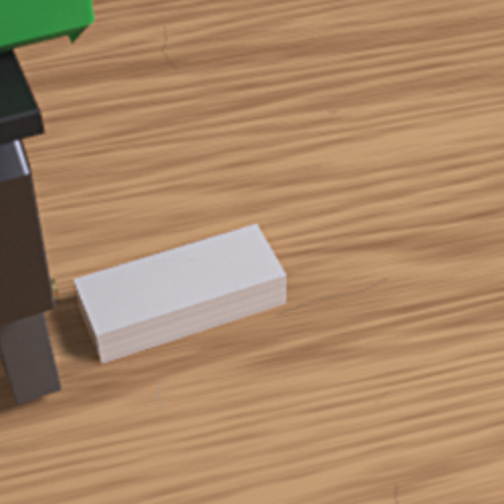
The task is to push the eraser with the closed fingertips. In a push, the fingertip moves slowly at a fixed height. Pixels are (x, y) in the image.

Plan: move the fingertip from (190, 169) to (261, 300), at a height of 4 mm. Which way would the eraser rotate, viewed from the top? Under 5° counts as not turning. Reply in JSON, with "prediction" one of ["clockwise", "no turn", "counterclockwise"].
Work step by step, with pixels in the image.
In the image, it goes mostly down.
The center of mass is at (181, 291). Projected to the push's height, it's at (182, 296).
The push's line passes right of the center of mass.
Pushing down, right of the center of mass, turns it clockwise.
Answer: {"prediction": "clockwise"}
